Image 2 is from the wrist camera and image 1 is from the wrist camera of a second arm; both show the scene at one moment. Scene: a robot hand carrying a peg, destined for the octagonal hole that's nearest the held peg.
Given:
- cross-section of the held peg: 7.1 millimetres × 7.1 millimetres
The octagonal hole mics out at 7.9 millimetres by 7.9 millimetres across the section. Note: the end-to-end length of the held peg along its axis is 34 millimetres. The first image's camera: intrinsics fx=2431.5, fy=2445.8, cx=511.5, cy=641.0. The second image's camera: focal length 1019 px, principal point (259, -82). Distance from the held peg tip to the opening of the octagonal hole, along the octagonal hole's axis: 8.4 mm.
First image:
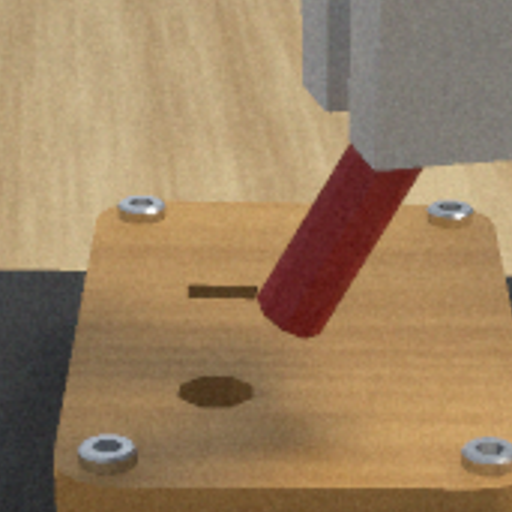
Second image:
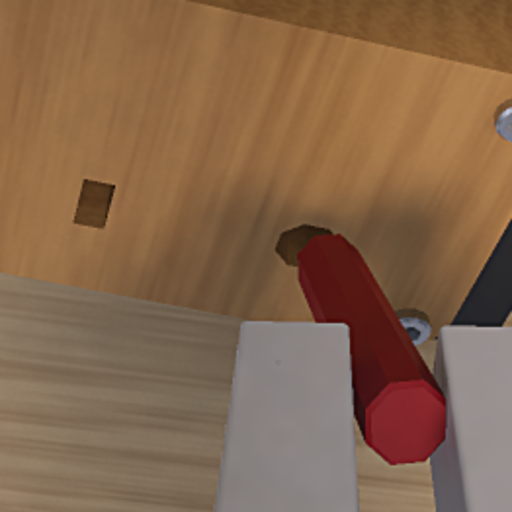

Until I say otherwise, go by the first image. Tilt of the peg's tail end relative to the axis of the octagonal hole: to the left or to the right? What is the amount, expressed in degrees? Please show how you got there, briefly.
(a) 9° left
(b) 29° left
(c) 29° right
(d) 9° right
Tip at (286, 319)
10 mm back along its center line: (333, 241)
If it were straight, that would be at (286, 228)
The difference has a component of 47.7 px to the right
At about 9.75 px/mm, that's 47.7 / 9.75 = 4.9 mm
Its tail end leans asin(4.9 / 10) = 29° that way, so its tip points to the left
=> c
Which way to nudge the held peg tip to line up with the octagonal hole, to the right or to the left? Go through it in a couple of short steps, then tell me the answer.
Tip at (286, 319), octagonal hole at (216, 391)
Gap along the axis ≈ 8.4 mm
Pushed straight in, it lands at (286, 392)
Its miss has a component of 70.1 px to the right
Scale that way ≈ 9.46 px/mm
Offset = 70.1 / 9.46 = 7.4 mm
=> Left
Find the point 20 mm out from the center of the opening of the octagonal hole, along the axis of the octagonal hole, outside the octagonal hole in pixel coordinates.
(213, 211)
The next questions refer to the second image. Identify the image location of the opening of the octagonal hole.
(308, 247)
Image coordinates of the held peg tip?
(327, 263)
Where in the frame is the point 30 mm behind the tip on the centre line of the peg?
(397, 402)
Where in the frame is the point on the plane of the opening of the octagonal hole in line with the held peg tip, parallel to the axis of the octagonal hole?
(325, 207)
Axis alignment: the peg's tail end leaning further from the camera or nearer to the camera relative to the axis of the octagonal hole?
Nearer
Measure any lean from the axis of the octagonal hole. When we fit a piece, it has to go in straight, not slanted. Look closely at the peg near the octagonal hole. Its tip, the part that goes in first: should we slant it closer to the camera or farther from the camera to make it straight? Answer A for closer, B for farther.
A
